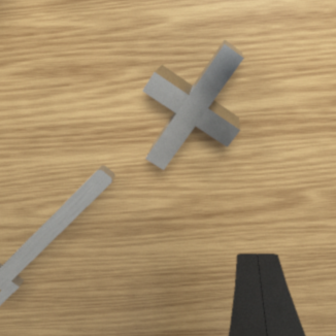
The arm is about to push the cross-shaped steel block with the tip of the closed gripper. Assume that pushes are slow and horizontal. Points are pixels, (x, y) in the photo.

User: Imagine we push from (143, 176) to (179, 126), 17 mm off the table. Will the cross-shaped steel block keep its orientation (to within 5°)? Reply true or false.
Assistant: true
